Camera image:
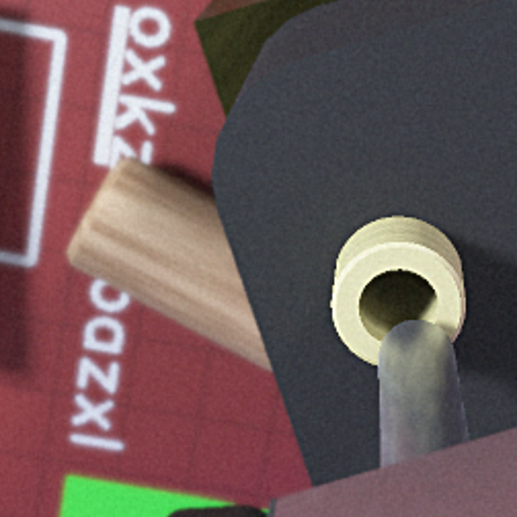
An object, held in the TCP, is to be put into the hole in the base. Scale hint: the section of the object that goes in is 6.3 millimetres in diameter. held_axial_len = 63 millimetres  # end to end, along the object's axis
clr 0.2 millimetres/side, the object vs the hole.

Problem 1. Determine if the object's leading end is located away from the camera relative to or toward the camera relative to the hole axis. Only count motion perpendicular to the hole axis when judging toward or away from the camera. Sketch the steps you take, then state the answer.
Tip at (416, 356), hole at (398, 307)
Gap along the axis ≈ 1.9 mm
Pushed straight in, it lands at (416, 348)
Its miss has a component of 41.0 px away from the camera
Scale that way ≈ 11.31 px/mm
Offset = 41.0 / 11.31 = 3.6 mm
So: Away

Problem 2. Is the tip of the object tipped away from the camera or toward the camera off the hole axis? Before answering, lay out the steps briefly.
If it were straight, the object would be seen about 20° from end-on
It's seen about 18° from end-on
Its tail end leans 20 - 18 = 2° toward the camera, so its tip points away from the camera
So: Away

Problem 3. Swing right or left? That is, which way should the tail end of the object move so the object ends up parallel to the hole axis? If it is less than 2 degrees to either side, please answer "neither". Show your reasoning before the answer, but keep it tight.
Tip at (416, 356)
30 mm back along its center line: (429, 497)
If it were straight, that would be at (421, 513)
The difference has a component of 9.1 px right
At about 15.35 px/mm, that's 9.1 / 15.35 = 0.6 mm
Its tail end leans asin(0.6 / 30) = 1° that way, so its tip points left
So: neither

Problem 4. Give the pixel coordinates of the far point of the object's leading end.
(417, 392)

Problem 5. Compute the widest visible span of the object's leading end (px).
76

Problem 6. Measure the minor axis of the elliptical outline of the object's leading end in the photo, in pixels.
72

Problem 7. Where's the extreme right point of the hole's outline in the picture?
(438, 307)

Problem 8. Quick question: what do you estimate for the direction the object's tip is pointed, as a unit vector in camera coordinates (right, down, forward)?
[-0.04, -0.26, 0.97]

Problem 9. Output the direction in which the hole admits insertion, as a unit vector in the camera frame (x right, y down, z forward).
[-0.02, -0.29, 0.96]

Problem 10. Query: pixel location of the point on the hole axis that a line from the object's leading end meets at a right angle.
(398, 314)
